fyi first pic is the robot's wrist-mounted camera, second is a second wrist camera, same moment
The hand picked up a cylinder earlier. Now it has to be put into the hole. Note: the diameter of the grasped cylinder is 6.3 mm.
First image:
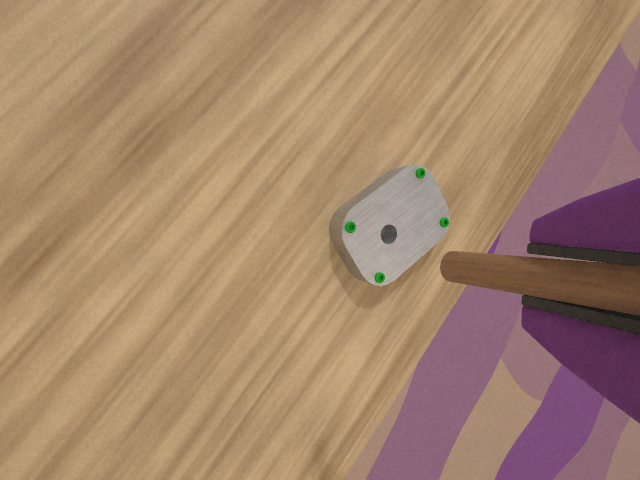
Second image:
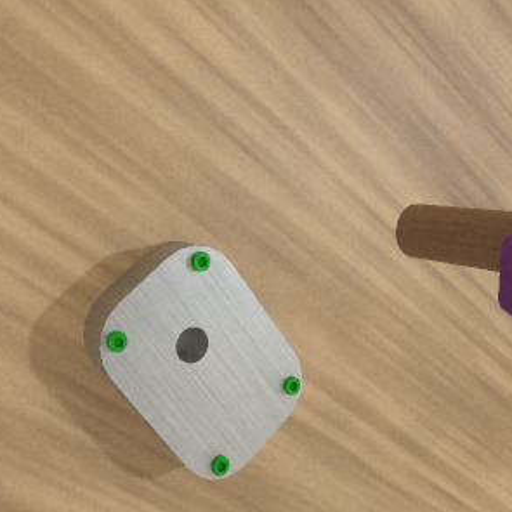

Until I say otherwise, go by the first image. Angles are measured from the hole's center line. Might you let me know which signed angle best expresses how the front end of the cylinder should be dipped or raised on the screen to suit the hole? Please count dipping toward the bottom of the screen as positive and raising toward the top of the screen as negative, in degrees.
-3°
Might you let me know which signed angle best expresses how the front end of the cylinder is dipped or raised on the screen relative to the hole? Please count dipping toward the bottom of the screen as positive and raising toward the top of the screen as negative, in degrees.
+3°
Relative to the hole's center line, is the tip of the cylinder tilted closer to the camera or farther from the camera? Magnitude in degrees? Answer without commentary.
closer, 1 degree
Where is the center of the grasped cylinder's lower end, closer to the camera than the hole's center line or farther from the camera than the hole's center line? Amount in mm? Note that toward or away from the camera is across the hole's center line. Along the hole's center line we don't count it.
closer, 29.2 mm
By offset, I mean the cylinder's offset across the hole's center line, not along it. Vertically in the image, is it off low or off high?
Low
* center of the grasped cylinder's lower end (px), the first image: (451, 266)
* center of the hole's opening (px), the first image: (388, 234)
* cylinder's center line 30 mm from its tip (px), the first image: (627, 288)
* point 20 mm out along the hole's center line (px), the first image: (423, 238)
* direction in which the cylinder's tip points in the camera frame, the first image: [-0.44, -0.03, 0.90]
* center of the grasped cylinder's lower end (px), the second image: (415, 230)
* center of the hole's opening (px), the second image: (192, 345)
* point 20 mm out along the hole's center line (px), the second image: (242, 371)
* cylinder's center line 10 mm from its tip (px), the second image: (492, 240)
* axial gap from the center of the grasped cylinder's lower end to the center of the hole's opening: 64.1 mm
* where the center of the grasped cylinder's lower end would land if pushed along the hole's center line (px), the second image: (174, 205)
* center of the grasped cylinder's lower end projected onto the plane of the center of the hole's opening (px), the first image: (319, 240)
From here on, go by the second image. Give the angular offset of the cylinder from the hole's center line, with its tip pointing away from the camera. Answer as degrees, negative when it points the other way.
-3
